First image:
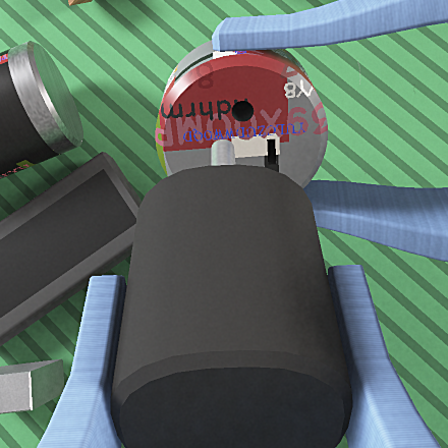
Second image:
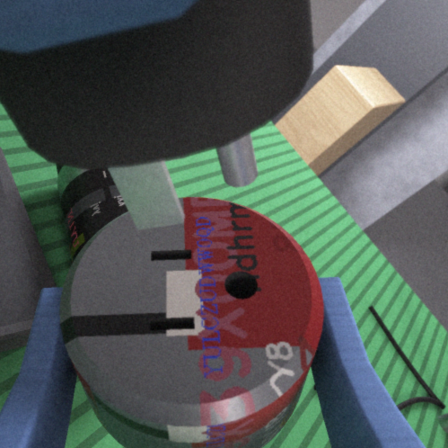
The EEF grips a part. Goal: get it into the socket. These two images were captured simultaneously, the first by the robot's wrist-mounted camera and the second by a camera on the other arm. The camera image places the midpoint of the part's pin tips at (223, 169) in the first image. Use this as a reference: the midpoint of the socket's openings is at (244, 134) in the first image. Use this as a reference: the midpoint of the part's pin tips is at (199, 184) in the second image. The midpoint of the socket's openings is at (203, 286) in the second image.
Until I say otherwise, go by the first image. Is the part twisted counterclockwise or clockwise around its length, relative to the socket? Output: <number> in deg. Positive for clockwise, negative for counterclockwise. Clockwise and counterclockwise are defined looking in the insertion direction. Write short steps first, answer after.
Across its tip, its midline runs from (190, 171) to (257, 168)
Matched to the socket, that would run from (190, 172) to (257, 167)
So it's rolled about 2° clockwise
Final answer: 2
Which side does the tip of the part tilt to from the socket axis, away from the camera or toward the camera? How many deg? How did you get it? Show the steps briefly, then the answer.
If it were straight, the part would be seen about 26° from end-on
It's seen about 38° from end-on
Its back end leans 38 - 26 = 12° away from the camera, so its tip points toward the camera
Final answer: 12° toward
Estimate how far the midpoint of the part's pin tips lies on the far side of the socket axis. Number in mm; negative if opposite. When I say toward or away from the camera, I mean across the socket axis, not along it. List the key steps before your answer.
The first image: tip at (223, 169), socket at (244, 134)
The second image: tip at (199, 184), socket at (203, 286)
Let g be the gap along the axis, d the offset away from the first image's camera, and s the offset to the right in the first image
s ≈ -5.2 mm
In the first image it looks 6.9 mm out along the axis: 0.39 g + 0.92 d + 0.05 s = 6.9
In the second image it looks 14.0 mm out along the axis: 0.55 g - 0.04 d - 0.83 s = 14.0
Solving: g = 17.6 mm, d = 0.3 mm
Final answer: 0.3
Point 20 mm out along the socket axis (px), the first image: (248, 171)
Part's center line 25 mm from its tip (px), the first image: (226, 258)
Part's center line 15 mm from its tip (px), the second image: (171, 96)
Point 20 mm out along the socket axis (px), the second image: (203, 198)
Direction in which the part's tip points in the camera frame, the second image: [0.24, 0.68, 0.69]
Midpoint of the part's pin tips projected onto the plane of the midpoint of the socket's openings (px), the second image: (200, 259)
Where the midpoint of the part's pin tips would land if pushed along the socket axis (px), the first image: (222, 137)
